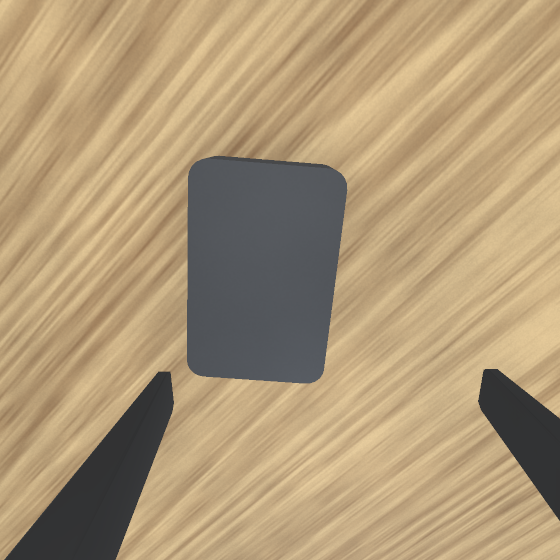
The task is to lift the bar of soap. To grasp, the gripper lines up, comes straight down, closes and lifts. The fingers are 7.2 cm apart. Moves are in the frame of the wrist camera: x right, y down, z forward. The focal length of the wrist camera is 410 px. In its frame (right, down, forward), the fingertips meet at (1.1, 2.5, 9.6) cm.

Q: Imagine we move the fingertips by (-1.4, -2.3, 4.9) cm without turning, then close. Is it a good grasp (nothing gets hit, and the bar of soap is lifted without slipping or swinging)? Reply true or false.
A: true

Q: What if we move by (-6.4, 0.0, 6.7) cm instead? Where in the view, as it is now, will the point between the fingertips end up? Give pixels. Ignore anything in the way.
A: (146, 342)

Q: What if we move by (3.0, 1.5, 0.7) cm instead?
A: (442, 438)
